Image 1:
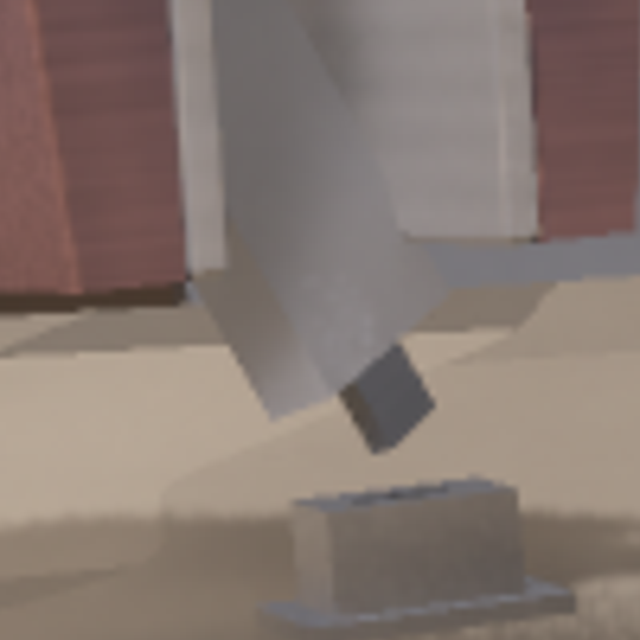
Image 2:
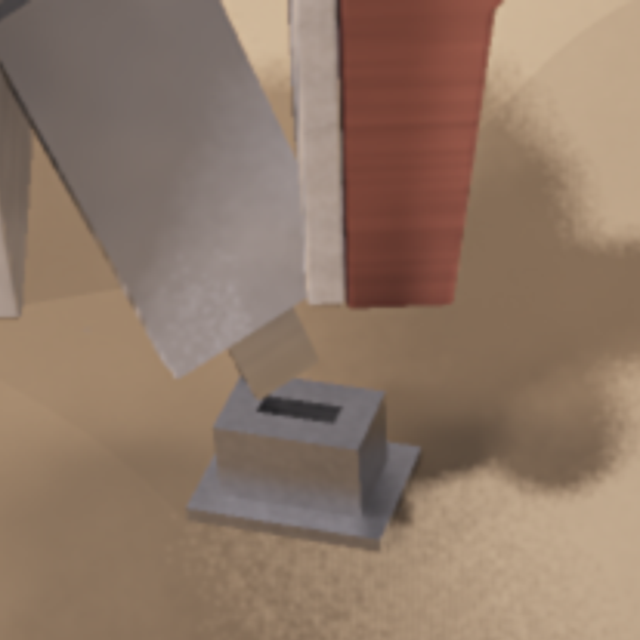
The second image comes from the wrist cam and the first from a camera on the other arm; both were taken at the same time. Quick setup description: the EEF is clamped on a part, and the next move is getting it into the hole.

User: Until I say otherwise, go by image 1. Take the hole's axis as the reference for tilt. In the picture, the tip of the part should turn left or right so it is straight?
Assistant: left
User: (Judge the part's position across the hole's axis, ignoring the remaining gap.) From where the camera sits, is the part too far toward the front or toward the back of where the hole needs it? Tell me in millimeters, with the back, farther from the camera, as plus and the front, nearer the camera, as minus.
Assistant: -1.7 mm
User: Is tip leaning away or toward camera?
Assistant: away
